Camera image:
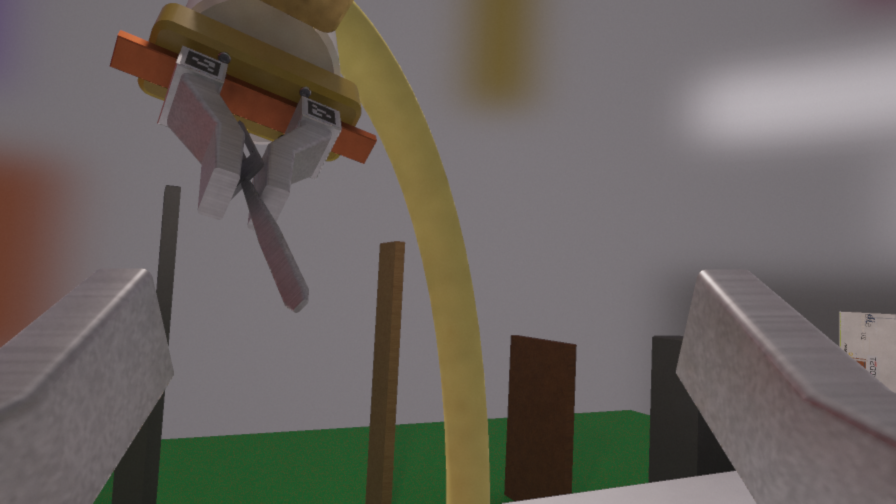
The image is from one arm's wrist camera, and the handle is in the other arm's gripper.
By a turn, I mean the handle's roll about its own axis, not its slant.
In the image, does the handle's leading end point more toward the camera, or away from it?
Toward
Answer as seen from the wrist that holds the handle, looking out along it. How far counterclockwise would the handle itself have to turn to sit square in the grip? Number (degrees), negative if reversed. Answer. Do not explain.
-22
